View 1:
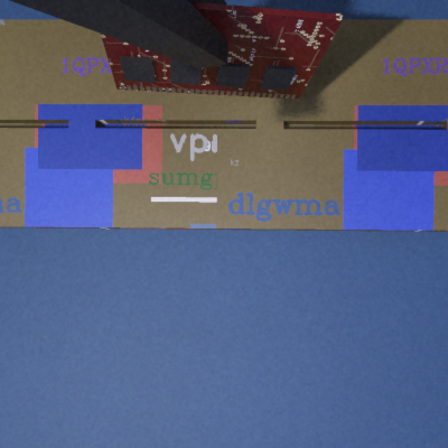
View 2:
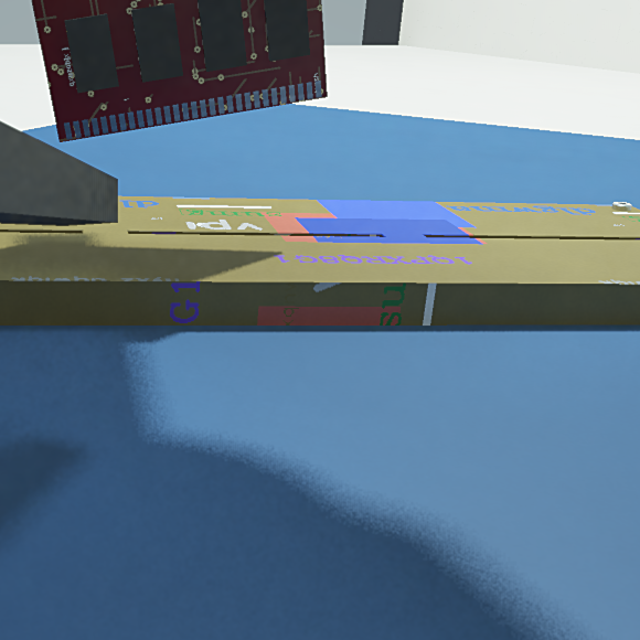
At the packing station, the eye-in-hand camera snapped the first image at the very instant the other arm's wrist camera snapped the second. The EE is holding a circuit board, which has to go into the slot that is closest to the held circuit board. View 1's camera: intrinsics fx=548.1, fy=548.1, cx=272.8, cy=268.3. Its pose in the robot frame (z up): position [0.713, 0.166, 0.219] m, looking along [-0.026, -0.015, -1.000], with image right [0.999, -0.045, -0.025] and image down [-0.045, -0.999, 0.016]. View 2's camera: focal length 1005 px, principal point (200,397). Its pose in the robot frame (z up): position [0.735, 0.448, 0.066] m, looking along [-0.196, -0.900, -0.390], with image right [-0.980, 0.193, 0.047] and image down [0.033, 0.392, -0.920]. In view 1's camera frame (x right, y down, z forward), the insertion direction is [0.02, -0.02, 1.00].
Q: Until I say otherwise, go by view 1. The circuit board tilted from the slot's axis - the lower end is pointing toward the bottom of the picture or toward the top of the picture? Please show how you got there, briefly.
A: Lower end at (210,92)
50 mm back along its center line: (220,12)
If it were straight, that would be at (181,29)
The difference has a component of 18.2 px toward the top of the picture
At about 4.13 px/mm, that's 18.2 / 4.13 = 4.4 mm
Its top leans asin(4.4 / 50) = 5° that way, so its lower end points toward the bottom of the picture
=> down
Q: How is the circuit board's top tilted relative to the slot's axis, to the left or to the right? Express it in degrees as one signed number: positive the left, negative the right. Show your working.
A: Lower end at (210,92)
50 mm back along its center line: (220,12)
If it were straight, that would be at (181,29)
The difference has a component of 38.3 px to the right
At about 4.09 px/mm, that's 38.3 / 4.09 = 9.4 mm
Its top leans asin(9.4 / 50) = 11° that way, so its lower end points to the left
=> -11
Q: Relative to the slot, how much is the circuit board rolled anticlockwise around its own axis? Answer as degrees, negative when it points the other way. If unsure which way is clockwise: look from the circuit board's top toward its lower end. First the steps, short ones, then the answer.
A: Across its lower end, its midline runs from (120,87) to (295,97)
Matched to the slot, that would run from (120,86) to (295,98)
So it's rolled about 1° anticlockwise
=> 1
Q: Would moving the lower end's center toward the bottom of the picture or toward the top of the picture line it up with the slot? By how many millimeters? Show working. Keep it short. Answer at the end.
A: Lower end at (210,92), slot at (175,124)
Gap along the axis ≈ 26.6 mm
Pushed straight in, it lands at (220,113)
Its miss has a component of 10.3 px toward the top of the picture
Scale that way ≈ 2.62 px/mm
Offset = 10.3 / 2.62 = 3.9 mm
=> down, 3.9 mm
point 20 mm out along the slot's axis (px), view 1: (164,109)
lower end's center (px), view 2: (194,119)
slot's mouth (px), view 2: (258,233)
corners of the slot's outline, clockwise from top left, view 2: (127,230), (381,233), (385,236), (128,233)
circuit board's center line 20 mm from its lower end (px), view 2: (182,24)
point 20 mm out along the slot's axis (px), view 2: (264,148)
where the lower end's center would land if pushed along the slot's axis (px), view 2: (189,237)
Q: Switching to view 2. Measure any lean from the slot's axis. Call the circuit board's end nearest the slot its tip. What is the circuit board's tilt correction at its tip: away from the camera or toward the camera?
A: The tip needs 7° toward the camera.
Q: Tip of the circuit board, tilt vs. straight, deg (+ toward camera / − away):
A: -7°
